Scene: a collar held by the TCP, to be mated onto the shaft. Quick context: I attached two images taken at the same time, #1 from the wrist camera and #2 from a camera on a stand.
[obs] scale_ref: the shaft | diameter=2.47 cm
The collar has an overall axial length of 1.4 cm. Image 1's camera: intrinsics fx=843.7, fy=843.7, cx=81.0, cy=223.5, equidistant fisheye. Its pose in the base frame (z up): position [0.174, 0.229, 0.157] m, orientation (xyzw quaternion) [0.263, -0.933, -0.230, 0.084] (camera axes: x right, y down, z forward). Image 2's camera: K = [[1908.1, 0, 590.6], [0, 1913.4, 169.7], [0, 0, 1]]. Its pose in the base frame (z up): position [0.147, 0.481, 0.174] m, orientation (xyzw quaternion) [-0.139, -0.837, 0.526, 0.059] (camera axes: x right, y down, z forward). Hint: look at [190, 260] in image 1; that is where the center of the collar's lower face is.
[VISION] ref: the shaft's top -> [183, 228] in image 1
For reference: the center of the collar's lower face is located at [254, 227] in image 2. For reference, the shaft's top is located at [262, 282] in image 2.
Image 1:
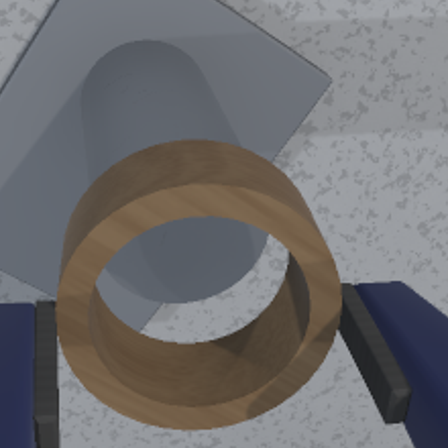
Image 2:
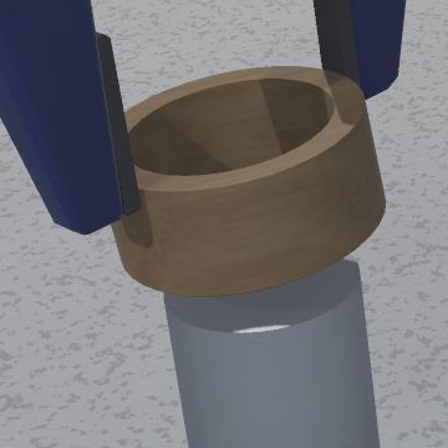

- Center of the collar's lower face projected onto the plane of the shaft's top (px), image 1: [182, 230]
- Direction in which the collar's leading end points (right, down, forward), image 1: [0.04, -0.43, 0.90]
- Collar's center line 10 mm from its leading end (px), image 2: [237, 156]
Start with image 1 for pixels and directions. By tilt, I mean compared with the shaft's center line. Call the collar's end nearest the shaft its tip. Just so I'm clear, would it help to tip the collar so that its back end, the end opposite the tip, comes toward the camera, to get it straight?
No
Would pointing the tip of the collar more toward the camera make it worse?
No
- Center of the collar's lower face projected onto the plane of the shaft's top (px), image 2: [262, 283]
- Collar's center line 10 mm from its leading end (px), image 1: [197, 299]
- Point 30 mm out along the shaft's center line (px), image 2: [231, 63]
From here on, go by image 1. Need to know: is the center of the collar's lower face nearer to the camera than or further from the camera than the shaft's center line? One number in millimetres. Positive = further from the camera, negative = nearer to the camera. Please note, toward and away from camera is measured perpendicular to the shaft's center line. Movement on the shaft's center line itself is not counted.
0
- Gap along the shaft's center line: 8 mm
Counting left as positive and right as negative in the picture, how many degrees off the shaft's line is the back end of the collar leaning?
3°
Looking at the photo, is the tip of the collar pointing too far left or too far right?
It's pointing too far right.
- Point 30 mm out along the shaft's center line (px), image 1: [222, 362]
